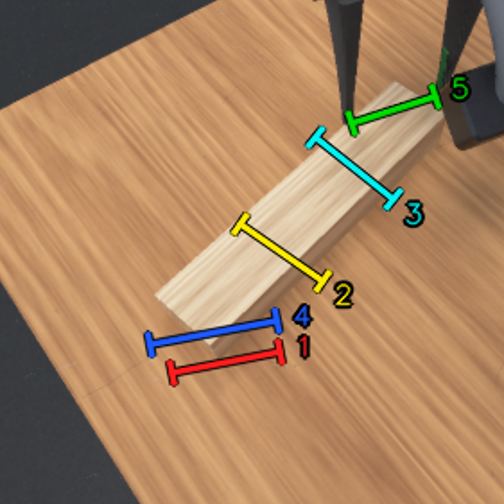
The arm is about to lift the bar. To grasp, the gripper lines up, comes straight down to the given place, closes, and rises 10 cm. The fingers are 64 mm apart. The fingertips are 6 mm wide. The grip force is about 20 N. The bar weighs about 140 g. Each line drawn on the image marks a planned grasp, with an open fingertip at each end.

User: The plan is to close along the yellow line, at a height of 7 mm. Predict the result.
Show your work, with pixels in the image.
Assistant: Open fingertips: [240, 224] and [322, 281]
Way in: clear.
The fingers overlap it by 19 mm from their tips.
Width at the pads: 42 mm
Once gripped, the pads press on it head-on.
Weight: about 140 g
Center of mass: [315, 207], 34 mm horizontally from the middle of where it's gripped
The pads can hold that.
Answer: It's held firmly, and lifts cleanly.
